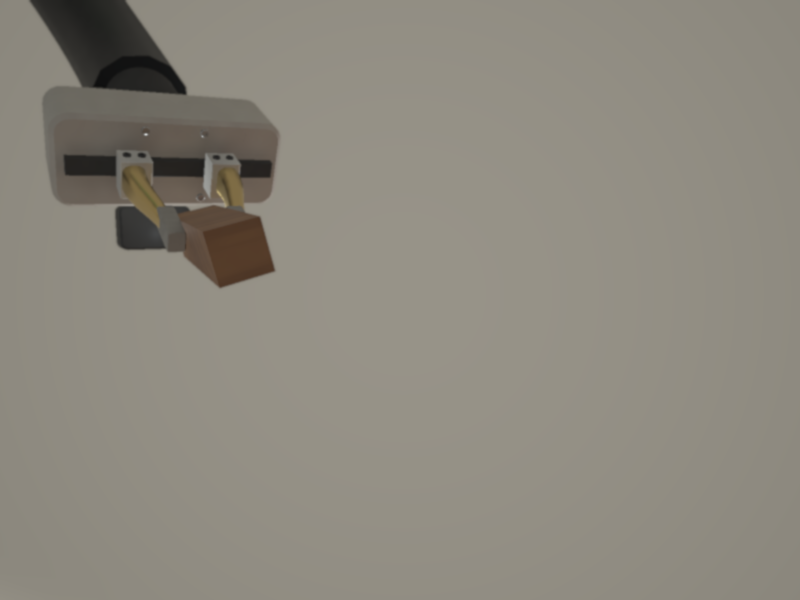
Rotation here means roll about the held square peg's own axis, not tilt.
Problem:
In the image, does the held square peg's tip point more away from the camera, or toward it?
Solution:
Toward
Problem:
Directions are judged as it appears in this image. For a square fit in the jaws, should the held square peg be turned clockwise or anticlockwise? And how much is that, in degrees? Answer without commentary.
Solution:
14° clockwise
